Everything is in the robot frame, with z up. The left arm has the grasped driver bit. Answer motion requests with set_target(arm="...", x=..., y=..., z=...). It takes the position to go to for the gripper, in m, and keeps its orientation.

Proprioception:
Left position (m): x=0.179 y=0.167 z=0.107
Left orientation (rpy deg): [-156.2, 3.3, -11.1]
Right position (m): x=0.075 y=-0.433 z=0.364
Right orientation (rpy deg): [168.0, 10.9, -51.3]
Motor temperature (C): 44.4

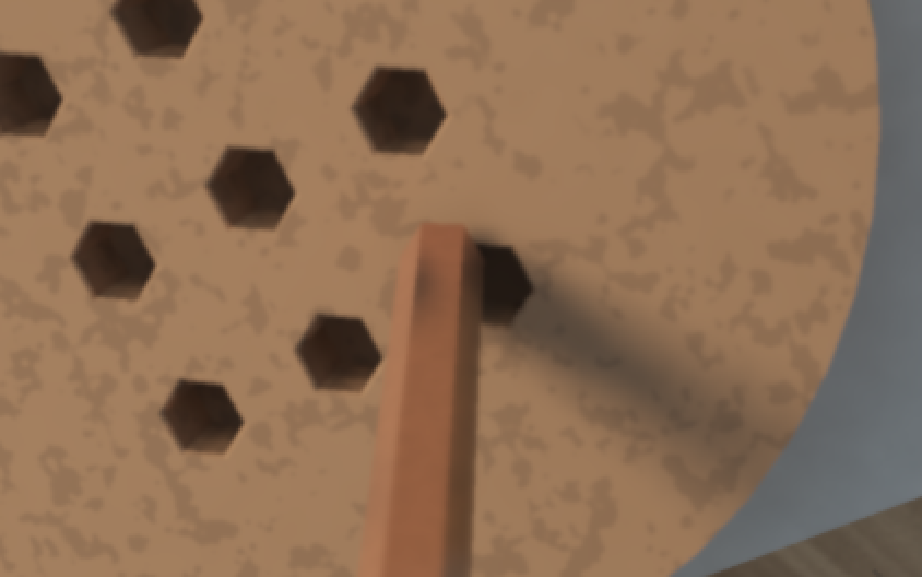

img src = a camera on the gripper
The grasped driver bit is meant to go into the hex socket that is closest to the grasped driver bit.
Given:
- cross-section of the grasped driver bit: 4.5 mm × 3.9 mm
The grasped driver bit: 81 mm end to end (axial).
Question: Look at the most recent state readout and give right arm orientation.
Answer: [168.0, 10.9, -51.3]

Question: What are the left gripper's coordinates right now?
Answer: x=0.179 y=0.167 z=0.107

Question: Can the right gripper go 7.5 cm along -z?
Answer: set_target(arm="right", x=0.075, y=-0.433, z=0.289)
